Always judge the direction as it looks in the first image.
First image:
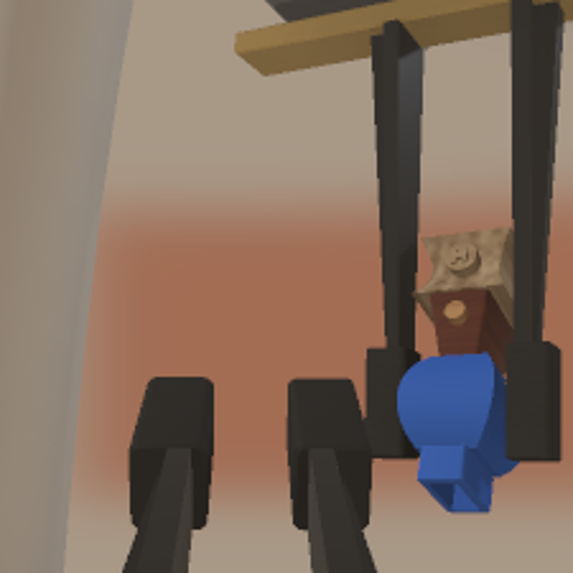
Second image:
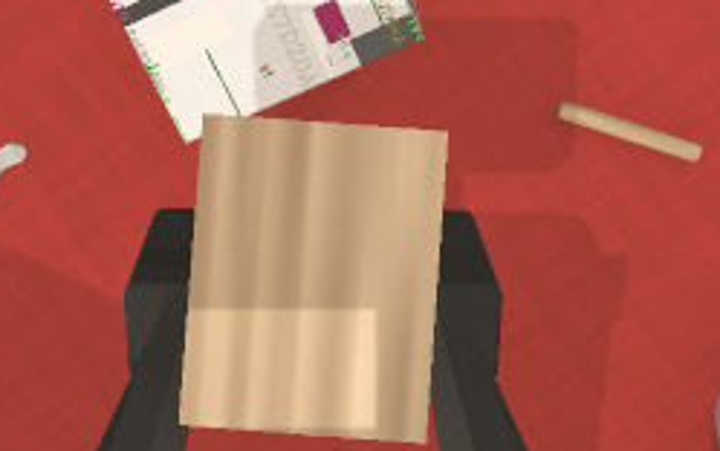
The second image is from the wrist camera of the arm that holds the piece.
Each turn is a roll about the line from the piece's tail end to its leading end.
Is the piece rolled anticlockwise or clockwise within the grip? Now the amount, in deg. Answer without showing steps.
4° anticlockwise
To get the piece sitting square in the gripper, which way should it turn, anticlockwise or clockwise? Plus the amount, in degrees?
4° clockwise
